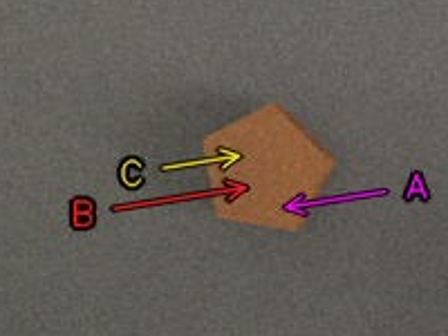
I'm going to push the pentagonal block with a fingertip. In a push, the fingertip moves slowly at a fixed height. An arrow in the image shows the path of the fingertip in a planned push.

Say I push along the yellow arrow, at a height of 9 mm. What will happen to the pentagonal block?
It slides, and turns clockwise by about 10° (seen from above).
